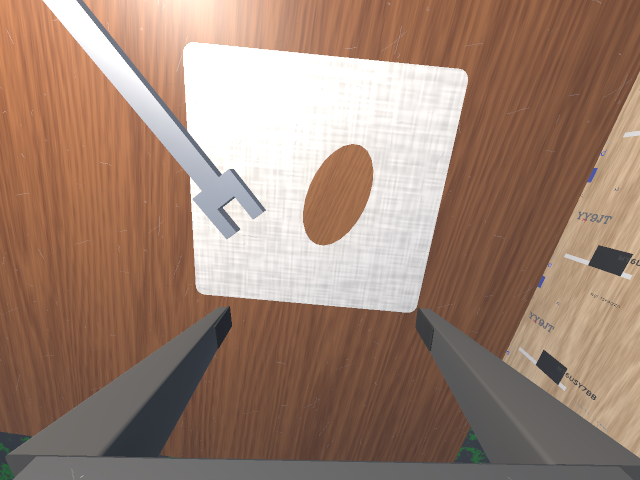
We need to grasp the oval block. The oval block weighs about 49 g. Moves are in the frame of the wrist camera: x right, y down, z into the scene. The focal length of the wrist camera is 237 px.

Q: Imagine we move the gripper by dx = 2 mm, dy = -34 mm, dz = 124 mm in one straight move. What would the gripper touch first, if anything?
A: Nothing

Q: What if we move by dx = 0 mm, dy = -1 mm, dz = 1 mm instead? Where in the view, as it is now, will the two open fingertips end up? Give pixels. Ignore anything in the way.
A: [232, 314] and [415, 315]

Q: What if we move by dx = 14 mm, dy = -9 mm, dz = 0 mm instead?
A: [262, 296] and [447, 297]
